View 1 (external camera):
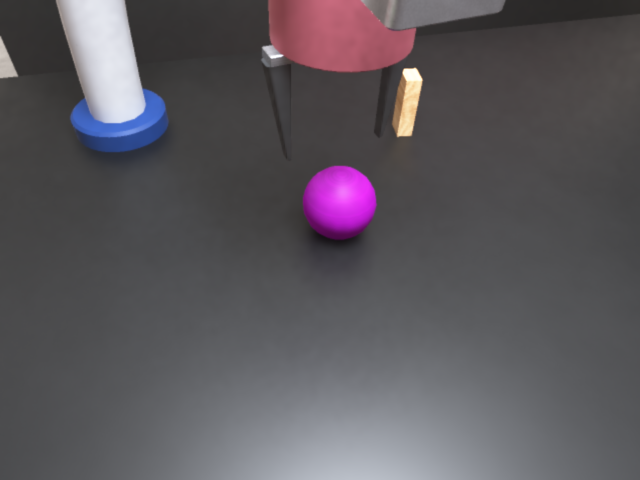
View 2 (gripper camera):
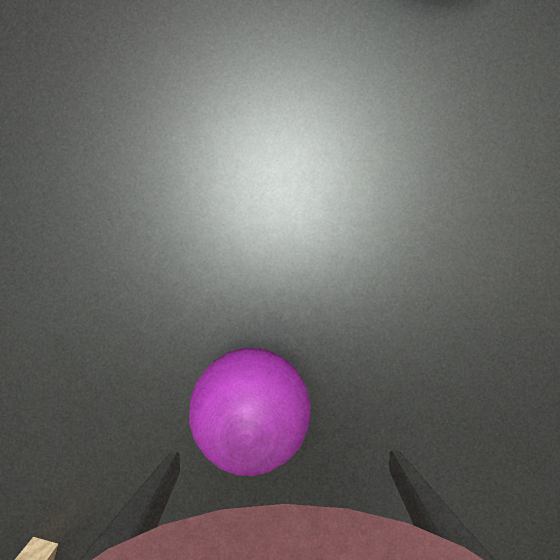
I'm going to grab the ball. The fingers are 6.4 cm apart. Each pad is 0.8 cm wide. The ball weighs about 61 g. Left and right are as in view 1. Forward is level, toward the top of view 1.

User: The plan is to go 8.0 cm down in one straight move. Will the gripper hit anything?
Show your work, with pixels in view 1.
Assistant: Path of the gripper's tip: (334, 145) to (328, 230)
Height above the table: 9.8 cm to 1.7 cm
After 4.9 cm, a finger hits the ball at (367, 187).
Answer: Yes
